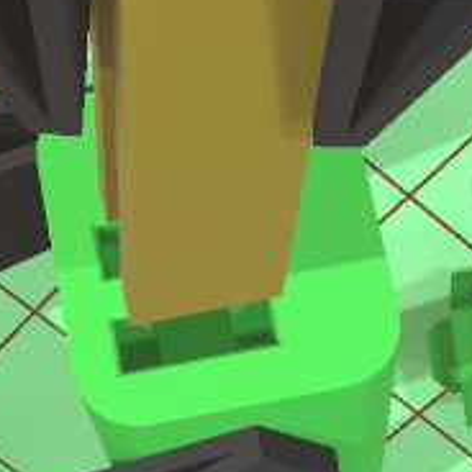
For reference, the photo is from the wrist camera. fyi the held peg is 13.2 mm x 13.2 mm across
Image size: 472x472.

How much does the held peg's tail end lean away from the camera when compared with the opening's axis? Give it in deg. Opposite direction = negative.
+1

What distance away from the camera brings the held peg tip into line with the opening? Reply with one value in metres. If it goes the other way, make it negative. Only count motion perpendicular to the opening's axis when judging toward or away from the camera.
+0.003

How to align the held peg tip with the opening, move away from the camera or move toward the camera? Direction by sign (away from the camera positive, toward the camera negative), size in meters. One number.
+0.003

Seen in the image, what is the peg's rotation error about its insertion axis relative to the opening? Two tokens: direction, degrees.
anticlockwise 2

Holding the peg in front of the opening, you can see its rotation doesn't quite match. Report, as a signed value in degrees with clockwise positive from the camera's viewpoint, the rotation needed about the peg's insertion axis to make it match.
+2 degrees

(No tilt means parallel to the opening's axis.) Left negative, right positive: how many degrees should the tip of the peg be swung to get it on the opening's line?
5°
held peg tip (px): x=189, y=240
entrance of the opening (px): x=185, y=282
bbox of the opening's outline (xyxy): [98, 198, 273, 369]
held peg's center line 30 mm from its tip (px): x=198, y=82
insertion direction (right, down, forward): [0.07, 0.32, 0.95]
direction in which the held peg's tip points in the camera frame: [-0.02, 0.35, 0.94]
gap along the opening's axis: 0.019 m
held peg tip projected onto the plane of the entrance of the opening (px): x=202, y=308
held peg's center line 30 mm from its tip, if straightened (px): x=162, y=95
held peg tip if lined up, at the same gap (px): x=170, y=212
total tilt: 5°
